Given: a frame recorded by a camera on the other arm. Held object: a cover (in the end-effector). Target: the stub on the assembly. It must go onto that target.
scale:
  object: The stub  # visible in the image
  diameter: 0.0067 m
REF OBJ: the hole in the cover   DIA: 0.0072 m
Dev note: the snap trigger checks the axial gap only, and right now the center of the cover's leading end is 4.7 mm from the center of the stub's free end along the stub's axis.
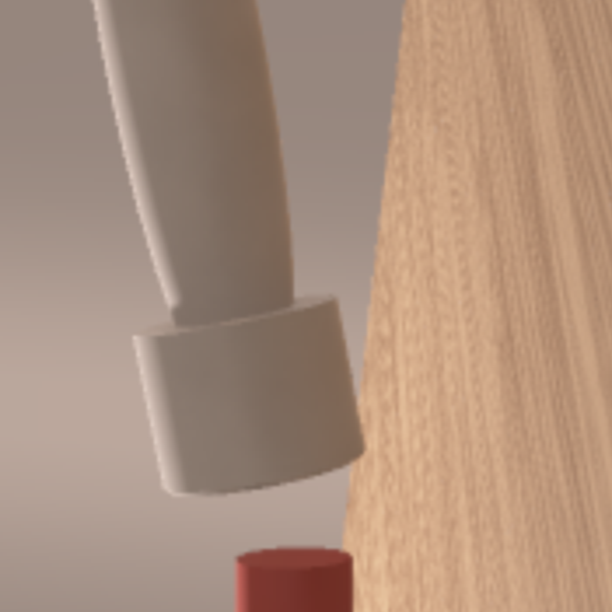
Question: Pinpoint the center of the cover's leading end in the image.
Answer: (265, 472)
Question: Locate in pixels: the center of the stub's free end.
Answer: (293, 557)
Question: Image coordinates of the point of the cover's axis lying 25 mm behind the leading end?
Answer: (181, 34)
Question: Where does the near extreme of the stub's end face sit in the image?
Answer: (294, 568)
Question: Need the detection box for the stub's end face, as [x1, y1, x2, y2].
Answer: [235, 547, 352, 568]
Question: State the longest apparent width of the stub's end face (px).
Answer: 117 px
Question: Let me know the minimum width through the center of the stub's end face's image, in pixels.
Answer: 21 px
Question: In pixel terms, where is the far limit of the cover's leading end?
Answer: (265, 458)
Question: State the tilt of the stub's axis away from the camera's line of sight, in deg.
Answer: 80°
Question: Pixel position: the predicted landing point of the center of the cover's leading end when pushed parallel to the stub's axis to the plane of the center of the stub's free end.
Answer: (267, 555)
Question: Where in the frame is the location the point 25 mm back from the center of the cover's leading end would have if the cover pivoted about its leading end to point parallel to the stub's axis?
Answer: (254, 27)
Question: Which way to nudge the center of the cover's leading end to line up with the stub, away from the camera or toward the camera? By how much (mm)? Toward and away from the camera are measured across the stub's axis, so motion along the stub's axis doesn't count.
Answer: Toward, 0.9 mm
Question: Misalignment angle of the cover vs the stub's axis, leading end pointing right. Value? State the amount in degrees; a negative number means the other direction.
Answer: 9
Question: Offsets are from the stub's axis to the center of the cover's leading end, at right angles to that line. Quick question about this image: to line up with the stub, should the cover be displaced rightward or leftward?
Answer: It should be displaced rightward.
